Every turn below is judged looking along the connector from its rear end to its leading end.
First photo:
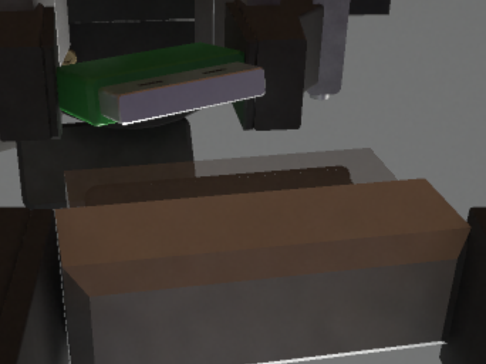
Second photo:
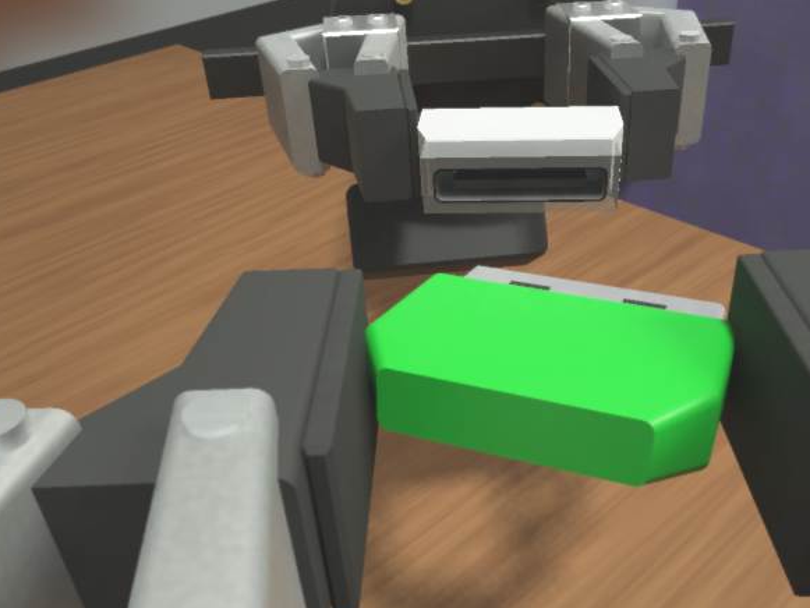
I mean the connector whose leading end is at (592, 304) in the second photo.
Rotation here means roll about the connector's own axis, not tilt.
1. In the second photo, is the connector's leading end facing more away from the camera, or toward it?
away

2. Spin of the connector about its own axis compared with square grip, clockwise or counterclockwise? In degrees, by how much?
clockwise, 4.1 degrees
